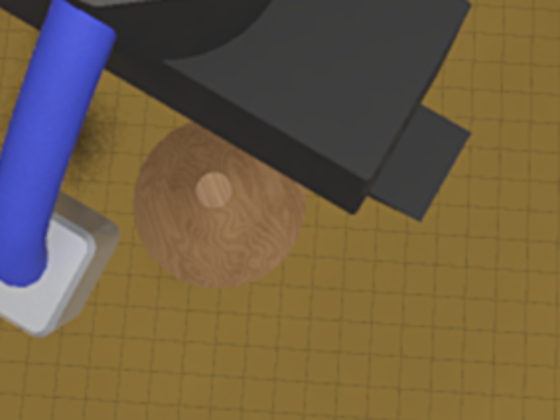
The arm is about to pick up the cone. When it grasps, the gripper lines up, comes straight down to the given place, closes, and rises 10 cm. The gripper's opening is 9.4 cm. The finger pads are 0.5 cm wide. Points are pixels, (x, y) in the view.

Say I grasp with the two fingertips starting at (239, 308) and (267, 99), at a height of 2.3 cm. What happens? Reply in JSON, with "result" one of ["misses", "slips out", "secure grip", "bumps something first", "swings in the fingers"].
{"result": "slips out"}
